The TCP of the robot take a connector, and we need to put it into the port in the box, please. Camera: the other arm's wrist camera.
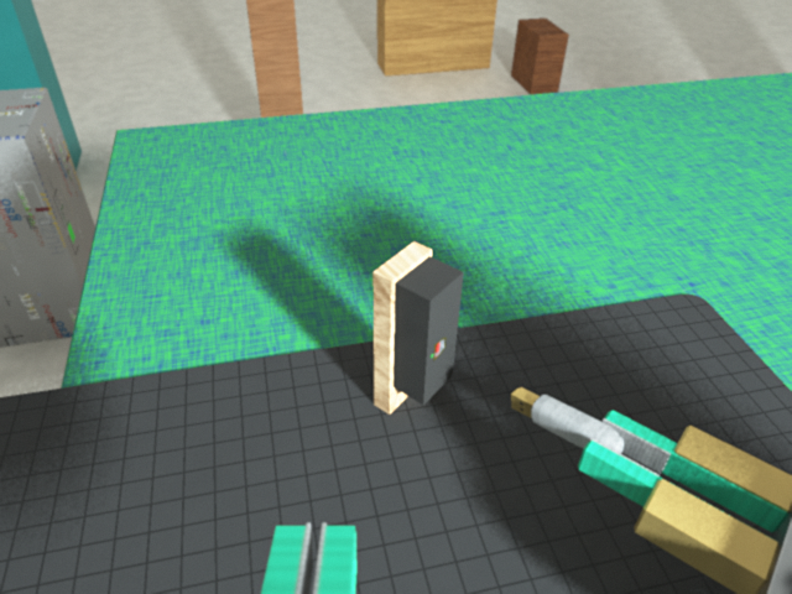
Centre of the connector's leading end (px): x=516, y=396
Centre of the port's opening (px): x=439, y=347
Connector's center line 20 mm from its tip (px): x=554, y=416
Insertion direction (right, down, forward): [-0.79, -0.41, 0.46]
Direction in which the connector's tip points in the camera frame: [-0.67, -0.30, 0.67]
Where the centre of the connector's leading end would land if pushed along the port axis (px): x=439, y=354
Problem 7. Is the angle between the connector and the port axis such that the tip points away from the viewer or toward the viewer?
Away
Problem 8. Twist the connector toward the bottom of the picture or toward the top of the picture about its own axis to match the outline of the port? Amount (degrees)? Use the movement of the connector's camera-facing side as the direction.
Unclear from this view: probably between 15° up and 17° down. A closer look or another angle would help.
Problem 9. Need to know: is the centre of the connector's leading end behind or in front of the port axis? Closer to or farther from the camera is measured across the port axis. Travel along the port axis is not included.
Behind
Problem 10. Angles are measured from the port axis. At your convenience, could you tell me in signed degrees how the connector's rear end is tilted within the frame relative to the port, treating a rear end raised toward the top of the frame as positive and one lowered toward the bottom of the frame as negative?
+2°
